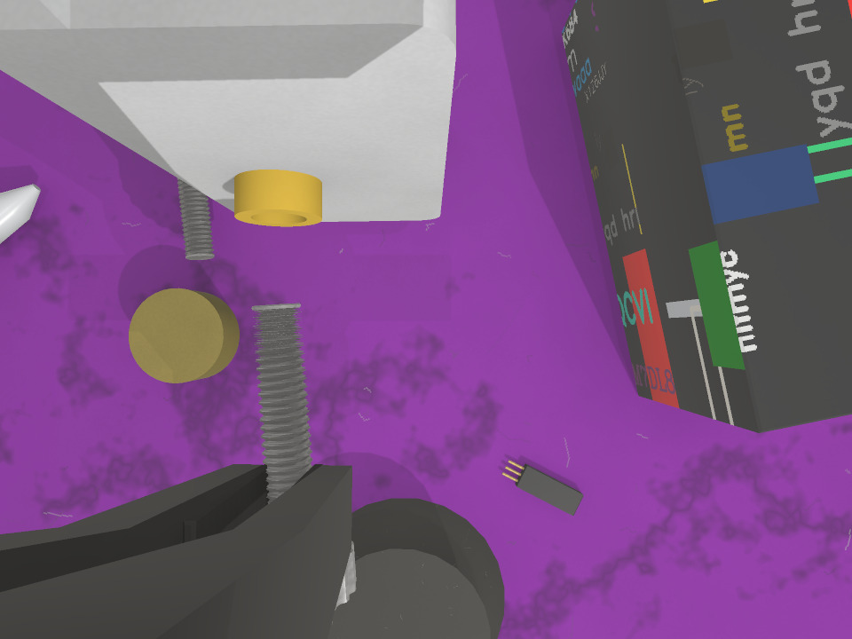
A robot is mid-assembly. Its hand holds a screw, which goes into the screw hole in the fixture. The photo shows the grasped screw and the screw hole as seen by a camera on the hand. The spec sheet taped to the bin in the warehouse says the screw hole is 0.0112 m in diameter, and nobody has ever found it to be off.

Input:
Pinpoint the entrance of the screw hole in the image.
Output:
[279, 218]

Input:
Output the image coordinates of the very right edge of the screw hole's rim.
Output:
[306, 219]

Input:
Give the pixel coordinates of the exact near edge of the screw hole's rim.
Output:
[279, 212]

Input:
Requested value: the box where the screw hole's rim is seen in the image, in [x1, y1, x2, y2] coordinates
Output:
[250, 212, 306, 223]

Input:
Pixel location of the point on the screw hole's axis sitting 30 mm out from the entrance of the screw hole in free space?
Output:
[280, 364]

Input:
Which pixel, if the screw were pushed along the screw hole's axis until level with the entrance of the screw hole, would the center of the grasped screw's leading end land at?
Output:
[275, 216]

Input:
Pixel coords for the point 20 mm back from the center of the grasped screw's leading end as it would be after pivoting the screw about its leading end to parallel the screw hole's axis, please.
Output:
[277, 404]

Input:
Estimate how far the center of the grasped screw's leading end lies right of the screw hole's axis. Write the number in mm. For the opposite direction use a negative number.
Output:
-0.7

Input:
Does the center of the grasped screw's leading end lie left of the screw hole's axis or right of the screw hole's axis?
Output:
Left

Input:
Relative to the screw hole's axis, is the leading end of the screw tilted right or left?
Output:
Left
